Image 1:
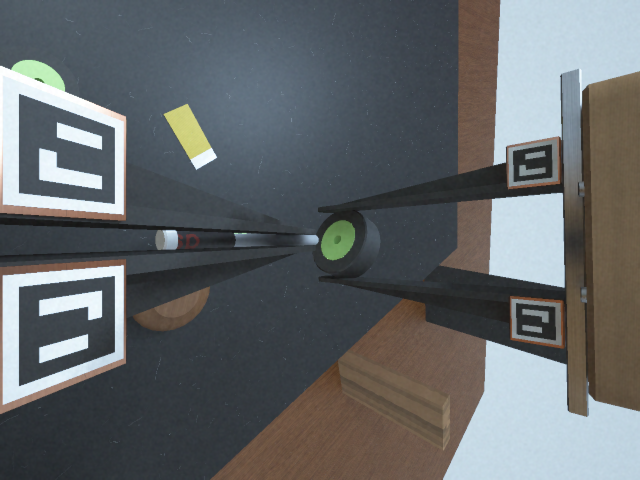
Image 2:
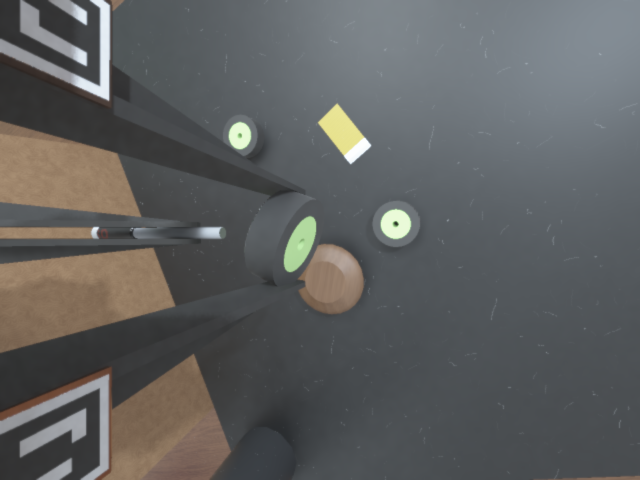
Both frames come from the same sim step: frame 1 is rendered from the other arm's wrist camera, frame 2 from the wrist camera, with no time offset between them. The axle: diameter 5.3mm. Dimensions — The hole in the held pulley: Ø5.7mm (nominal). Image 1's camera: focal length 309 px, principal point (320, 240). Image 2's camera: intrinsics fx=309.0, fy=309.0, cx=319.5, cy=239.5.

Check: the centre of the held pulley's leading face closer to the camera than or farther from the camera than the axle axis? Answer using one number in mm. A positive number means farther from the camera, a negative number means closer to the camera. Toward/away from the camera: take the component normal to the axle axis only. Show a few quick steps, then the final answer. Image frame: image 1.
Image 1: leading end at (337, 239), axle at (314, 239)
Image 2: leading end at (273, 232), axle at (222, 232)
Let g be the gap along the axis, d the offset away from image 1's camera, and s the offset downward in image 1
s ≈ -0.2 mm
In image 1 it looks 13.5 mm out along the axis: 0.66 g - 0.75 d = 13.5
In image 2 it looks 21.9 mm out along the axis: 0.82 g + 0.58 d = 21.9
Solving: g = 24.3 mm, d = 3.4 mm
So: 3.4

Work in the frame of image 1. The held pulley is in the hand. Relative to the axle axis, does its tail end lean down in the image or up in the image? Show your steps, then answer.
Leading end at (337, 239)
10 mm back along its center line: (347, 245)
If it were straight, that would be at (347, 239)
The difference has a component of 5.8 px down in the image
At about 1.62 px/mm, that's 5.8 / 1.62 = 3.6 mm
Its tail end leans asin(3.6 / 10) = 21° that way, so its leading end points up in the image
So: down

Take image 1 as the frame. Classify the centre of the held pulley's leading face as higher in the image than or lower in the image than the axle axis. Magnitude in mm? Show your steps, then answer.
Leading end at (337, 239), axle at (314, 239)
Gap along the axis ≈ 24.4 mm
Pushed straight on, it lands at (309, 239)
Its miss has a component of 0.3 px up in the image
Scale that way ≈ 1.88 px/mm
Offset = 0.3 / 1.88 = 0.2 mm
So: 0.2 mm higher

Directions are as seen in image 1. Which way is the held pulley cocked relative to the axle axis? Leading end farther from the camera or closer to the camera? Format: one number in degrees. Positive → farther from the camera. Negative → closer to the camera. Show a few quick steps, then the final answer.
Leading end at (337, 239)
10 mm back along its center line: (347, 245)
If it were straight, that would be at (347, 239)
The difference has a component of 0.9 px closer to the camera
At about 1.32 px/mm, that's 0.9 / 1.32 = 0.7 mm
Its tail end leans asin(0.7 / 10) = 4° that way, so its leading end points farther from the camera
So: 4
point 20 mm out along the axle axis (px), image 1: (337, 239)
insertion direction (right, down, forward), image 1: [-0.65, 0.00, -0.76]
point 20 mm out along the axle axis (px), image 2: (261, 232)
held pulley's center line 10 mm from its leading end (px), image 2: (292, 240)
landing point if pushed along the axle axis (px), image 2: (227, 232)

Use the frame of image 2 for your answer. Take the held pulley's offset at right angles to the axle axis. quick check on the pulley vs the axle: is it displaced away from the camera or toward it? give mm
away from the camera, 3.5 mm

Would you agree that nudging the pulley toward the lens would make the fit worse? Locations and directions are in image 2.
No
